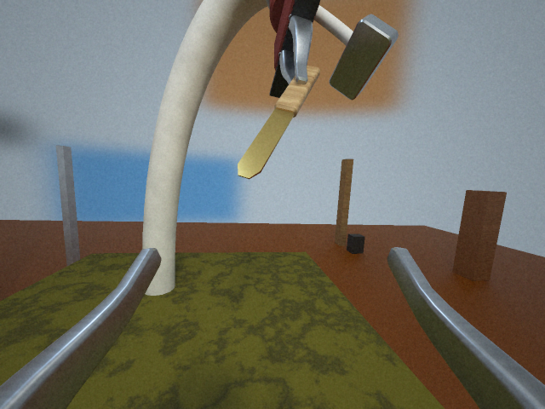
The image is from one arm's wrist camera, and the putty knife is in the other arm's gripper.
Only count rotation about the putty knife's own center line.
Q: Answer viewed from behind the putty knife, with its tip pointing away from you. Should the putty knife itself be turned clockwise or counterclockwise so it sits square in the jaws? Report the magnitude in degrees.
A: 16.9 degrees counterclockwise
